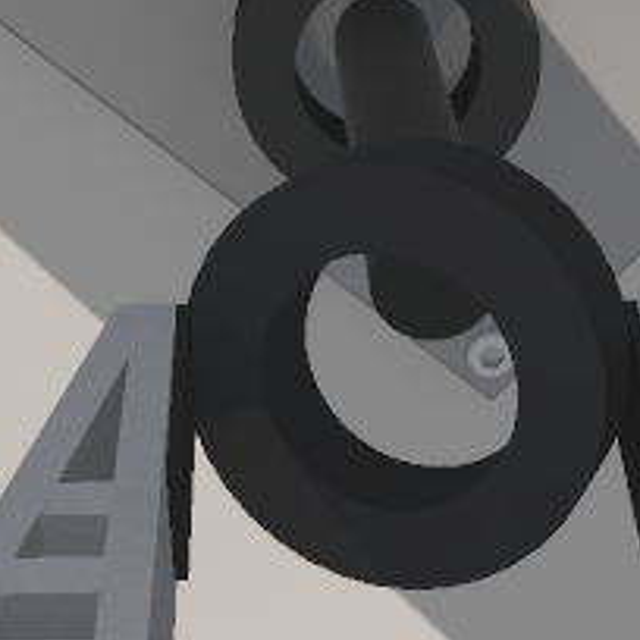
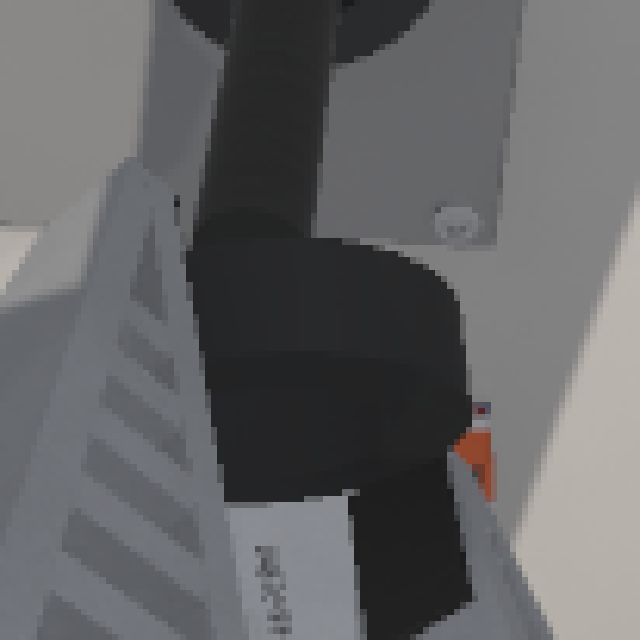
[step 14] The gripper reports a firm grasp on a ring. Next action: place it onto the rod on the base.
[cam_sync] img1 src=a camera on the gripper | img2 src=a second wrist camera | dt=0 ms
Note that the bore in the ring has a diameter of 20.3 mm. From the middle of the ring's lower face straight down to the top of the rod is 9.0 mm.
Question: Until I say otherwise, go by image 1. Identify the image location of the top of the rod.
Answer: [434, 282]
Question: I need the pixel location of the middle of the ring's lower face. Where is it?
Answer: [425, 347]
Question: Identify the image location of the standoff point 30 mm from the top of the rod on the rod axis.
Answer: [474, 468]
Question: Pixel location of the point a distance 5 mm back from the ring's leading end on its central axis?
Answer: [405, 366]
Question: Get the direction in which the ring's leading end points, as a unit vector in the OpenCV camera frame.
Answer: [0.31, -0.37, 0.87]
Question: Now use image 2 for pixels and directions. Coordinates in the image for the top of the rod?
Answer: [249, 257]
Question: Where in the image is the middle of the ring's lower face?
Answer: [262, 330]
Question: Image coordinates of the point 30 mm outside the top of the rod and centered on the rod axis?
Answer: [210, 513]
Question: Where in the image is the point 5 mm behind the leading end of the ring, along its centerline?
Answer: [266, 385]
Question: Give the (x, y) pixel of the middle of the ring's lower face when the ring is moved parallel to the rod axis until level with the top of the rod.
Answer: [272, 261]
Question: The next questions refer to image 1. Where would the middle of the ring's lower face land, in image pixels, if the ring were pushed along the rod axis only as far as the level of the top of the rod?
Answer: [415, 297]
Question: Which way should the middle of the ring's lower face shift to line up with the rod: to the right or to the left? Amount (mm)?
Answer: 1.8 mm right
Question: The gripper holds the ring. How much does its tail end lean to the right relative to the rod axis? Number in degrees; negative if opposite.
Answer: -21
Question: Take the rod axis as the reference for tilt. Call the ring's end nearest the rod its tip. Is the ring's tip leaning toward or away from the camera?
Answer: It's leaning away from the camera.
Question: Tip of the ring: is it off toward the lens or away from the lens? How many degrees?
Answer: Away from the lens, 13°
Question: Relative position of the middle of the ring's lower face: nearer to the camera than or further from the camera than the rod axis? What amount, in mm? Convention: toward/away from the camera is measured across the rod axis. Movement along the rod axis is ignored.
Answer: 1.0 mm further
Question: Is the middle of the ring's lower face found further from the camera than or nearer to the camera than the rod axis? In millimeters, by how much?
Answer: 1.0 mm further
